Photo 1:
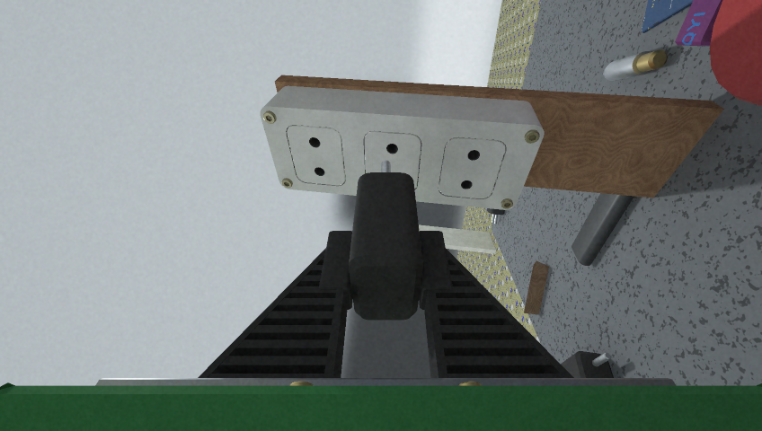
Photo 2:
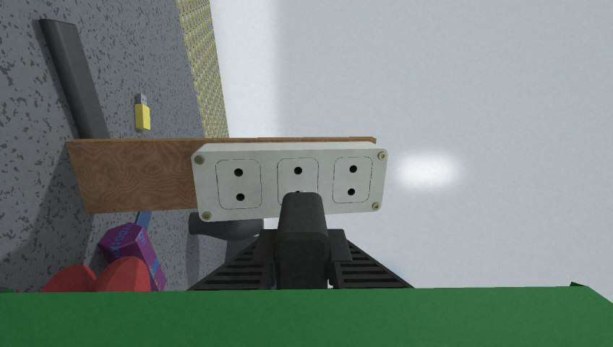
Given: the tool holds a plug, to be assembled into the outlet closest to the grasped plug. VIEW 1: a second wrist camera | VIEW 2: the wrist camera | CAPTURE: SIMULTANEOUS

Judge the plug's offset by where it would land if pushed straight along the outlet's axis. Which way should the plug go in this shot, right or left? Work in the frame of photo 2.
It should go right.
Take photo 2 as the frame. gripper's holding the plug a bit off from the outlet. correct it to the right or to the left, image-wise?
to the right
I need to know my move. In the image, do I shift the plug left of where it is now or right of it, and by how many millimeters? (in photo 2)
Right of it, 2.1 mm
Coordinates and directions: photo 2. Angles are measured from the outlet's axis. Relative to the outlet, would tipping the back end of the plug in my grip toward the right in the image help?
Yes
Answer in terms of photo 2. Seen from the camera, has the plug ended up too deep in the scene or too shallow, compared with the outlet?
Too deep
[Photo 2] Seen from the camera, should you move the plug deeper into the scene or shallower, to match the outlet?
Shallower
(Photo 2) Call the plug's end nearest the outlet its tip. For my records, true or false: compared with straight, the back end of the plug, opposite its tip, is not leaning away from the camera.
True
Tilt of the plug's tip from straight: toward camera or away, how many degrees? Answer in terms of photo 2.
Away, 2°
